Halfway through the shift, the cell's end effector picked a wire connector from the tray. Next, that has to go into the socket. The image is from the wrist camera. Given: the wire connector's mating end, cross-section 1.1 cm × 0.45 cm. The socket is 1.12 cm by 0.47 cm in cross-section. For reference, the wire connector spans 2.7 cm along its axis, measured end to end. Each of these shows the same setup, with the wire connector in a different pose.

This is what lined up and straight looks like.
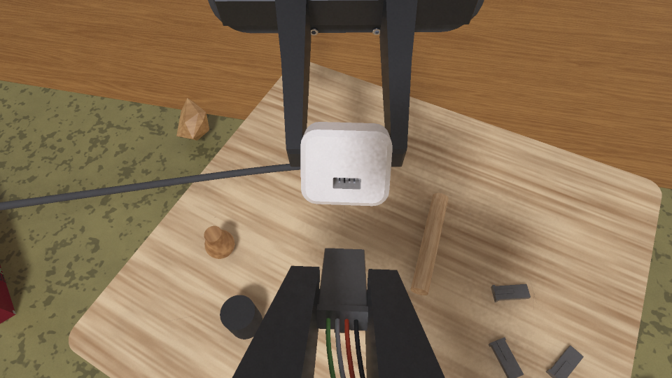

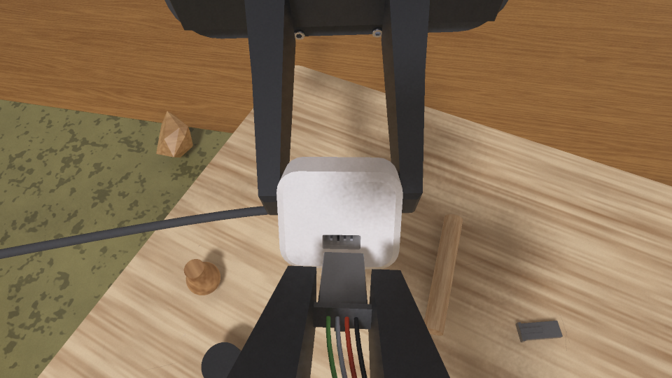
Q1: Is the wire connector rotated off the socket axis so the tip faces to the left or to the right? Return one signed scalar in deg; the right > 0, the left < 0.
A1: 0
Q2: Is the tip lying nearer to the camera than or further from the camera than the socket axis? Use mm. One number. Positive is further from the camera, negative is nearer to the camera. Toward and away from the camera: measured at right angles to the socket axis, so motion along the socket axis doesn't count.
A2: 1.3
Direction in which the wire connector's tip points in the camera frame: [0.04, -0.30, 0.95]

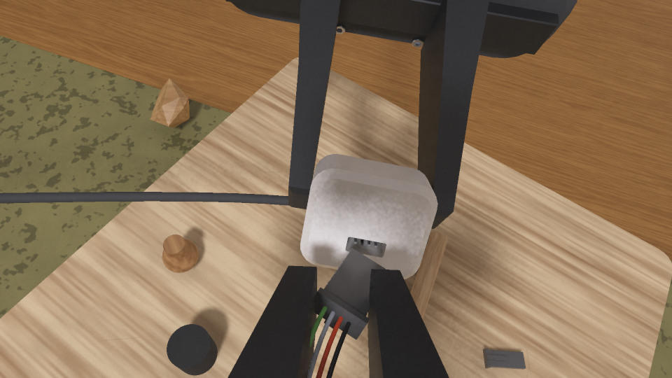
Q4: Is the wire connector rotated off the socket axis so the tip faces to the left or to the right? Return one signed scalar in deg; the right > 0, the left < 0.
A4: 14
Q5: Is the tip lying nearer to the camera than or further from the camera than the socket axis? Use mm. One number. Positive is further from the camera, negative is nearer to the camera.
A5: 2.0
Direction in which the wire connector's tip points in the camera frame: [0.30, -0.24, 0.92]

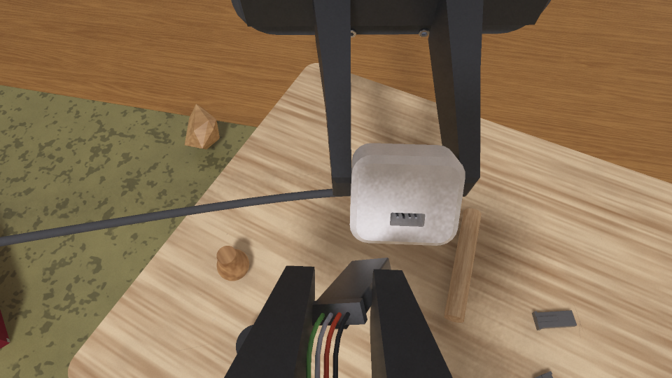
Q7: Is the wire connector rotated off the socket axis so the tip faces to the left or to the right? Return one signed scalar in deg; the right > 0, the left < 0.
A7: 17
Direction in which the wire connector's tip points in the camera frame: [0.37, -0.21, 0.91]

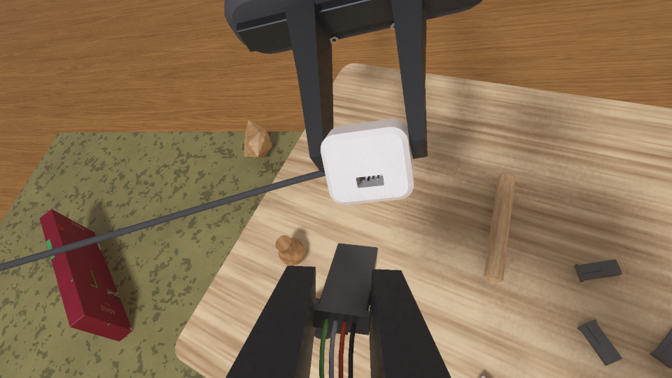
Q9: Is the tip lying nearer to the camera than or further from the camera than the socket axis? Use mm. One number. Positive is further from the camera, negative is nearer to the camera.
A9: -4.5
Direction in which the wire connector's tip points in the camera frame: [0.19, -0.43, 0.88]

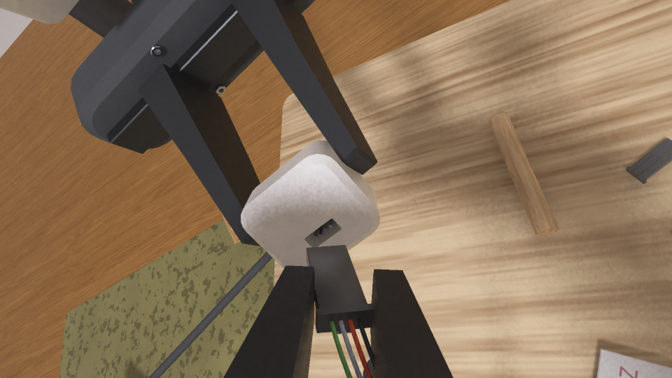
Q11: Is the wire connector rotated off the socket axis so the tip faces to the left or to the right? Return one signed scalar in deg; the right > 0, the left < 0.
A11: -11
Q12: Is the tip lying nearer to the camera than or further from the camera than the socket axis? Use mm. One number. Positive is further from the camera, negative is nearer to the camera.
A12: -0.8
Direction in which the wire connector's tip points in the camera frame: [-0.17, -0.41, 0.90]

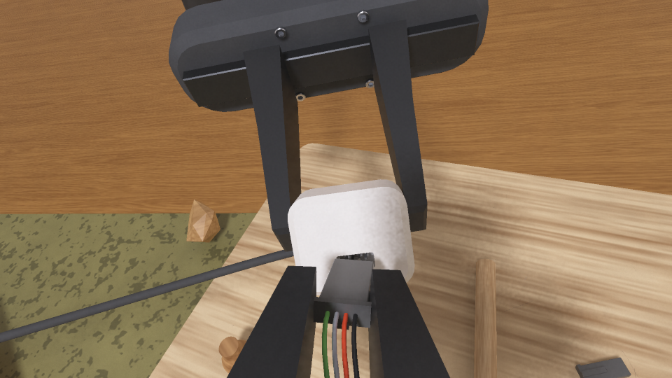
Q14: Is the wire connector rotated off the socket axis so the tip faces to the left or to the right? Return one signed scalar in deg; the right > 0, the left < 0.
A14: 4
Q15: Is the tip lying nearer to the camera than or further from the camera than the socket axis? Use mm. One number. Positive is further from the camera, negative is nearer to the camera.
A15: -1.5
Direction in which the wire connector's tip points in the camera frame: [0.14, -0.19, 0.97]

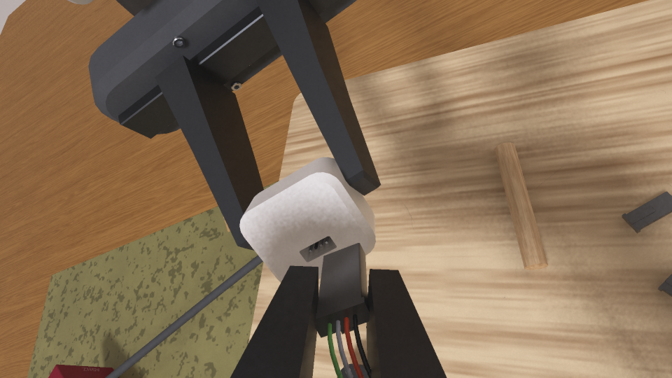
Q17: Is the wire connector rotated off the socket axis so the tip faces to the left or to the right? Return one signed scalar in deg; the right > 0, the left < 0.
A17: -2
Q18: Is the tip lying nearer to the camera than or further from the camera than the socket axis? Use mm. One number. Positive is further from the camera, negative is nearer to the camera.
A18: -6.4
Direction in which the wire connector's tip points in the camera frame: [0.04, -0.37, 0.93]
